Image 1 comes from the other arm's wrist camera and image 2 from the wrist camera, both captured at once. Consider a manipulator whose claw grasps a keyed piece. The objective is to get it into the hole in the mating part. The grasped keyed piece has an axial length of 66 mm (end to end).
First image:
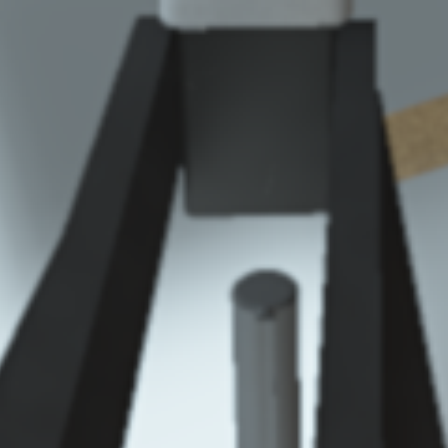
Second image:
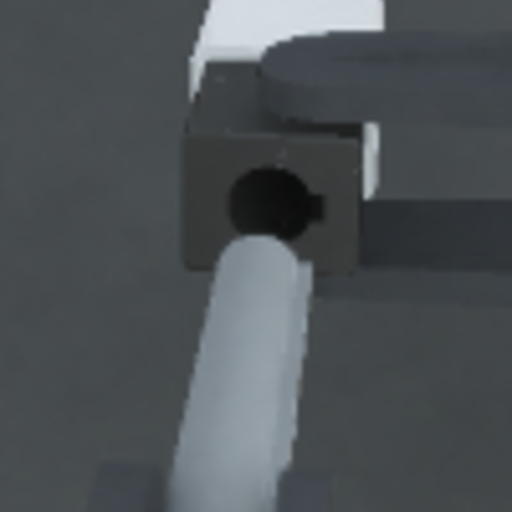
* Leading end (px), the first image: [265, 286]
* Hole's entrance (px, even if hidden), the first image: [262, 170]
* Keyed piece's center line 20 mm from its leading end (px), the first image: [268, 421]
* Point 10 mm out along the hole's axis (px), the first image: [264, 243]
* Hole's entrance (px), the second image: [270, 206]
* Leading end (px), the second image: [258, 269]
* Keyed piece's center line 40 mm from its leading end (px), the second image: [222, 471]
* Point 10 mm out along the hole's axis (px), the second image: [263, 244]
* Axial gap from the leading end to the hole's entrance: 16.2 mm
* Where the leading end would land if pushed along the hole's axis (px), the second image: [270, 206]
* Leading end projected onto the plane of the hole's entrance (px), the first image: [262, 170]
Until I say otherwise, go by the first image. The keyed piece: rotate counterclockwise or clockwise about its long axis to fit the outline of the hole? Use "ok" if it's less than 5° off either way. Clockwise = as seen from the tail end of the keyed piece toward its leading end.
ok
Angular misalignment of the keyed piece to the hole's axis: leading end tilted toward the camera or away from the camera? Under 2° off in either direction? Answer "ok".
ok
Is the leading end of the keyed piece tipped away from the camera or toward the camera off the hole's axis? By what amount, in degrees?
0°
